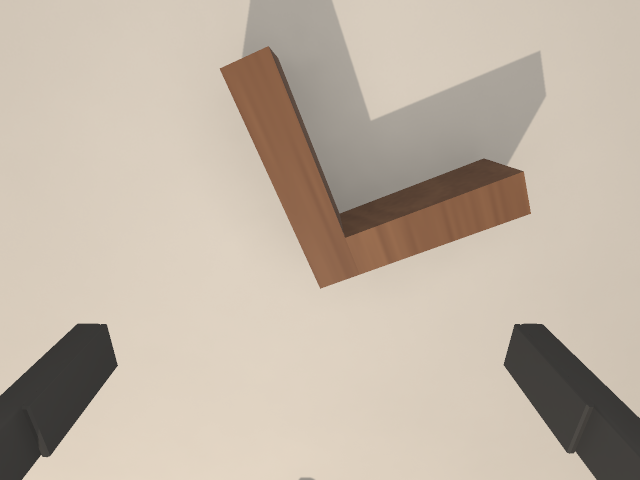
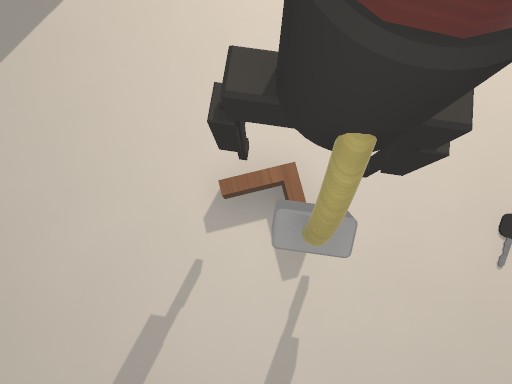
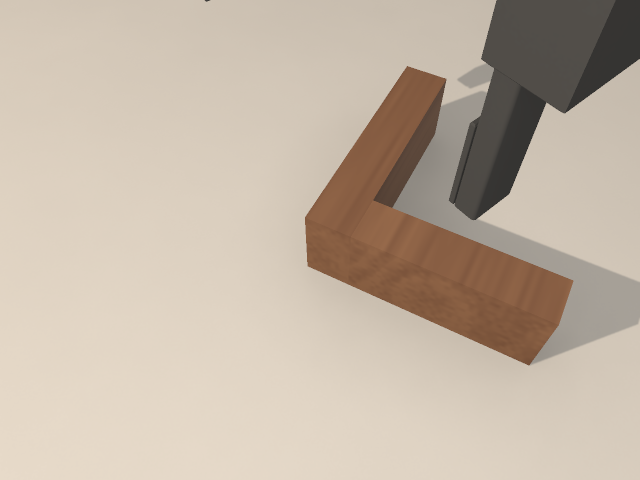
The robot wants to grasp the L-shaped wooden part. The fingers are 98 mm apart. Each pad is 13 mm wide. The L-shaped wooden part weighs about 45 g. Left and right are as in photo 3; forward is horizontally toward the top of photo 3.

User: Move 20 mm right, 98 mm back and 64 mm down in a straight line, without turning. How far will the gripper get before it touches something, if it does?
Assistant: All the way
